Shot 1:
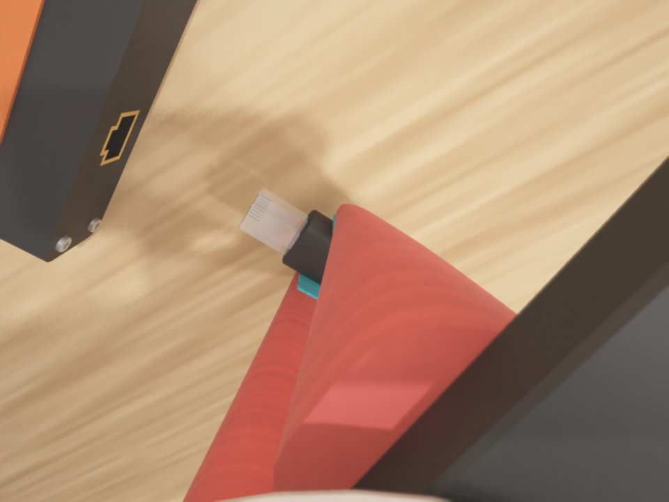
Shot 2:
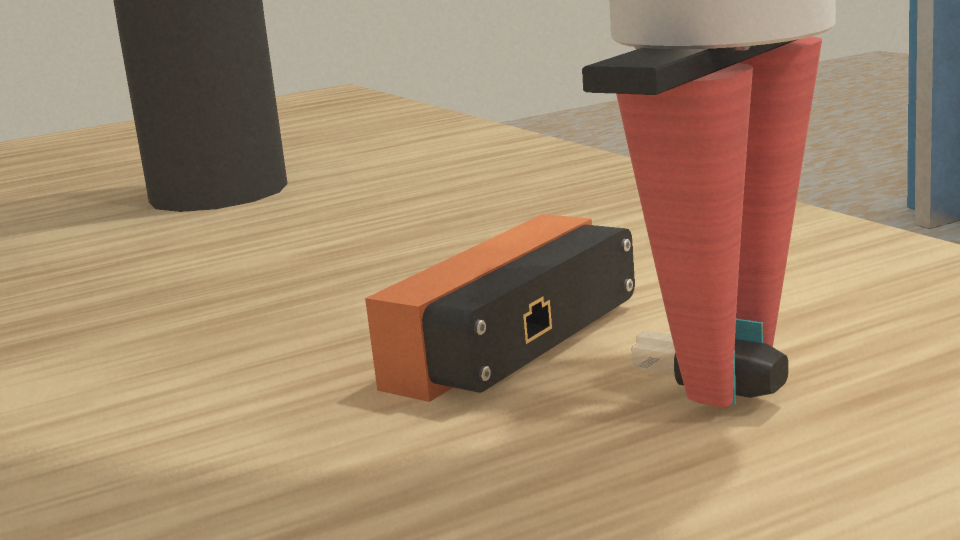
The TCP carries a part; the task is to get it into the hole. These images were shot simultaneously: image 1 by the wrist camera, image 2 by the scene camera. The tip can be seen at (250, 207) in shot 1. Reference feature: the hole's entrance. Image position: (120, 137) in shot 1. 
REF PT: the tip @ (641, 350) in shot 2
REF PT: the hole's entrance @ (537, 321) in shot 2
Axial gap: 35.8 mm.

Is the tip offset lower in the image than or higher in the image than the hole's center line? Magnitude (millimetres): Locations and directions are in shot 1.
1.5 mm higher

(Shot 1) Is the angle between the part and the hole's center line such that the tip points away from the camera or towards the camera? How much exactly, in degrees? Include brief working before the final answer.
If it were straight, the part would be seen about 89° from end-on
It's seen about 89° from end-on
Its tail end leans 89 - 89 = 0°
So: 0°

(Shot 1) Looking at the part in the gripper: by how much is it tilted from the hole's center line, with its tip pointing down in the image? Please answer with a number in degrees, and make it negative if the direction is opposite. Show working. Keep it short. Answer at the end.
Tip at (250, 207)
20 mm back along its center line: (312, 244)
If it were straight, that would be at (312, 243)
The difference has a component of 0.7 px down in the image
At about 3.5 px/mm, that's 0.7 / 3.5 = 0.2 mm
Its tail end leans asin(0.2 / 20) = 1° that way, so its tip points up in the image
So: -1

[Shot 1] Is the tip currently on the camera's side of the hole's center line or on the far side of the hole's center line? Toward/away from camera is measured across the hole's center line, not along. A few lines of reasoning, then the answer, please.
Shot 1: tip at (250, 207), hole at (120, 137)
Shot 2: tip at (641, 350), hole at (537, 321)
Let g be the gap along the axis, d the offset away from shot 1's camera, and s the offset downward in shot 1
s ≈ -1.5 mm
In shot 1 it looks 35.1 mm out along the axis: 0.95 g + 0.32 d = 35.1
In shot 2 it looks 3.7 mm across the axis (down is positive): 1.0 d + 0.05 s = 3.7
Solving: g = 35.7 mm, d = 3.8 mm
So: far side
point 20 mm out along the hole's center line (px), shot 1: (193, 180)
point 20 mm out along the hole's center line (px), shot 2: (593, 330)
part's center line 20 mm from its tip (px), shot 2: (703, 361)
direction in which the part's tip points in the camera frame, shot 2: [-0.80, -0.11, 0.60]
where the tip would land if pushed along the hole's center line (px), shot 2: (538, 334)
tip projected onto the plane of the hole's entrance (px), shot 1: (127, 135)

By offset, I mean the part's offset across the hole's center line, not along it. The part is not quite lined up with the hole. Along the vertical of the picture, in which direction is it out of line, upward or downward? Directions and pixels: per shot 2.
Downward

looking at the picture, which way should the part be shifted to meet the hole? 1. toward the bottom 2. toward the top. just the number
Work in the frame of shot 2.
2
